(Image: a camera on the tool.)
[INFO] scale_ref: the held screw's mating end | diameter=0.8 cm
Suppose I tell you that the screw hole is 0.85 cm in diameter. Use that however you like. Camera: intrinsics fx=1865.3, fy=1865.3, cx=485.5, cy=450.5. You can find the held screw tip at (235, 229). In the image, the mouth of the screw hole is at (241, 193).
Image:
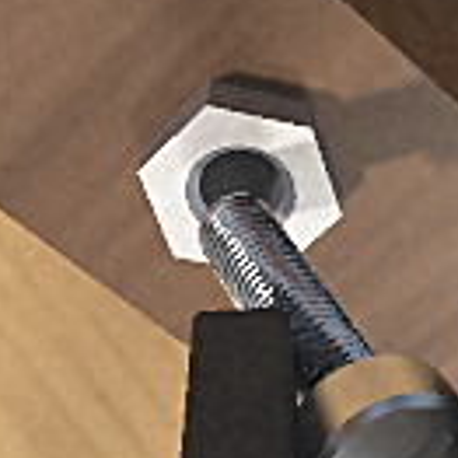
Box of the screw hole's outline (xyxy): [197, 156, 283, 229]
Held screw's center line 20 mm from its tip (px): (304, 332)
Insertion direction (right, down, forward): [-0.06, -0.63, 0.77]
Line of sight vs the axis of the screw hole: 31.8°
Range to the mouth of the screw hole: 18.8 cm
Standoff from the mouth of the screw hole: 6 mm
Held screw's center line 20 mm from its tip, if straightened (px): (224, 351)
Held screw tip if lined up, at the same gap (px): (238, 224)
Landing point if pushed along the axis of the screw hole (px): (237, 198)
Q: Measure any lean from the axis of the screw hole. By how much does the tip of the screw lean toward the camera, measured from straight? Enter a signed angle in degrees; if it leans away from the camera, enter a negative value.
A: -6.0°
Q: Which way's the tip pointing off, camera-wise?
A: Away from the camera.
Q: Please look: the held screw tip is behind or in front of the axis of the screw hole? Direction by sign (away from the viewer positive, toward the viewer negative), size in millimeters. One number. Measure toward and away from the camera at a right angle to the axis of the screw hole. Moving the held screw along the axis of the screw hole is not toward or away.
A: 1
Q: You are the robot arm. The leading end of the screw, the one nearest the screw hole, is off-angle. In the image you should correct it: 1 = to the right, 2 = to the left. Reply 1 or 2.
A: 1
